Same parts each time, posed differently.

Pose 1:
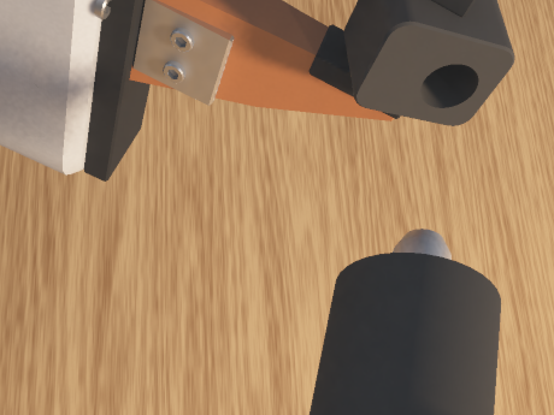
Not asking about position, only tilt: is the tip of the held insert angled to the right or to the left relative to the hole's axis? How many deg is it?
15 degrees right
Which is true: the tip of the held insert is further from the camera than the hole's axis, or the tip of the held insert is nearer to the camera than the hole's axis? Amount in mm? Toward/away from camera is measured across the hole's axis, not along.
6.5 mm further
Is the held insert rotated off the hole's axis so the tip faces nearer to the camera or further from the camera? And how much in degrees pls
5 degrees further
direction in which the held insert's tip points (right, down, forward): [0.17, -0.87, 0.46]

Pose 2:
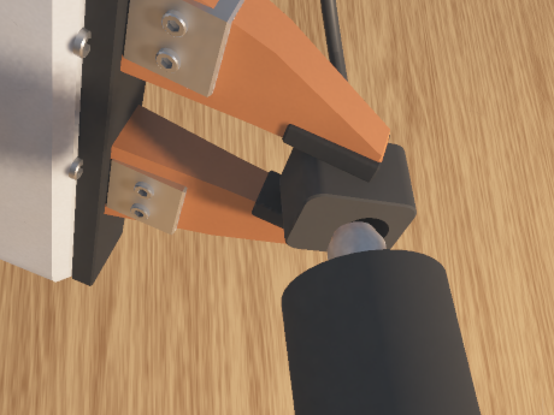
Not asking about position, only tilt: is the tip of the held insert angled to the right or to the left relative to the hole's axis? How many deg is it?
2 degrees left
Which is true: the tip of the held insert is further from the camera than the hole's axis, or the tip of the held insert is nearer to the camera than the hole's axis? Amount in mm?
23.9 mm nearer
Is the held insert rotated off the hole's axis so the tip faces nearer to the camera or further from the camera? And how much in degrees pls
2 degrees nearer
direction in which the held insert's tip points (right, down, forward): [-0.14, -0.89, 0.43]

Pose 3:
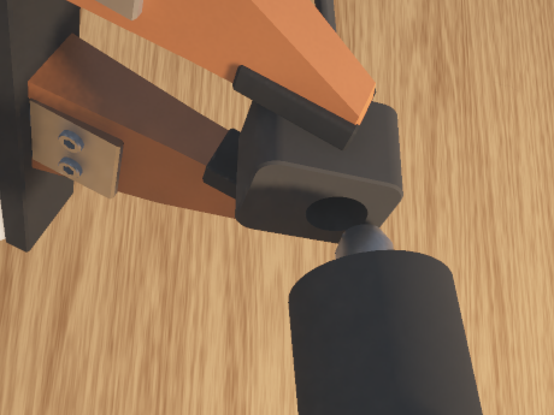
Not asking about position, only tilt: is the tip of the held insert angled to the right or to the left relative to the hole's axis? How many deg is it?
5 degrees left
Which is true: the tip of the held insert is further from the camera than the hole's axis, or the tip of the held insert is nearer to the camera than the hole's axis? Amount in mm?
4.7 mm further
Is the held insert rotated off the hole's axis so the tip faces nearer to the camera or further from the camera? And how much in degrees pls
2 degrees further
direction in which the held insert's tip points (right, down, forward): [-0.11, -0.89, 0.45]

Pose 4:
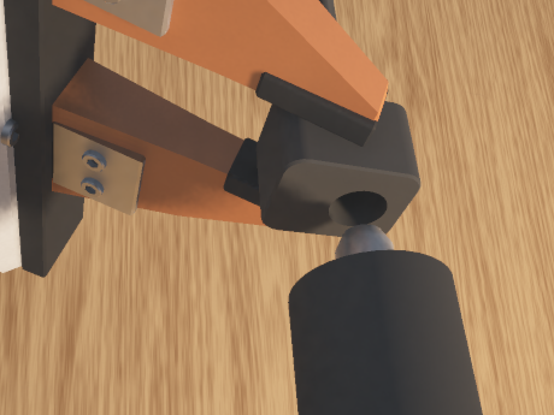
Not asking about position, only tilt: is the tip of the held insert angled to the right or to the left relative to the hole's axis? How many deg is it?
0 degrees
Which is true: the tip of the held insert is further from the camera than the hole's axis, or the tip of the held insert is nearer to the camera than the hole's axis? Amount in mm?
0.0 mm
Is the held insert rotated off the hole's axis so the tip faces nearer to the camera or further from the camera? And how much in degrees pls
0 degrees
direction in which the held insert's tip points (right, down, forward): [-0.11, -0.89, 0.45]

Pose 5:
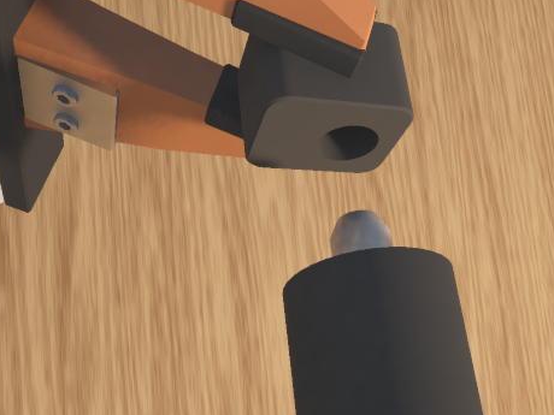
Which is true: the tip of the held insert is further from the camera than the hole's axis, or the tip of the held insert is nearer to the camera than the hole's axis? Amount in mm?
3.6 mm further
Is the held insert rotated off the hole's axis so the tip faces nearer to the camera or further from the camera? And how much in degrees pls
2 degrees further
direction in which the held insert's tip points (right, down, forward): [-0.13, -0.93, 0.34]

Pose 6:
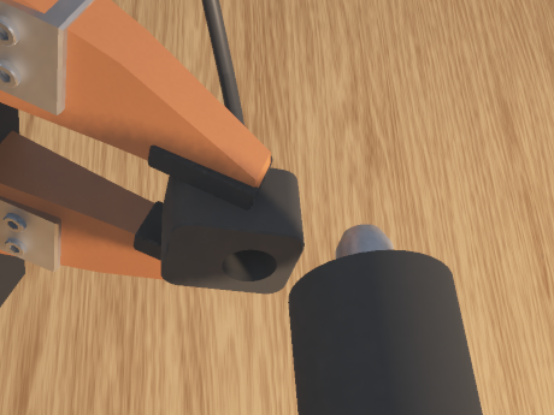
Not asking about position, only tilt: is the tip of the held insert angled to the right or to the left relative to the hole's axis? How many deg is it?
0 degrees
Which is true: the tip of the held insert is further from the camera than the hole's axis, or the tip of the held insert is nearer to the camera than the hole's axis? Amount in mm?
12.7 mm nearer
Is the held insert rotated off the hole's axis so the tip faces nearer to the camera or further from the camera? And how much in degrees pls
4 degrees nearer
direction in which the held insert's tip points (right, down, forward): [-0.11, -0.89, 0.45]
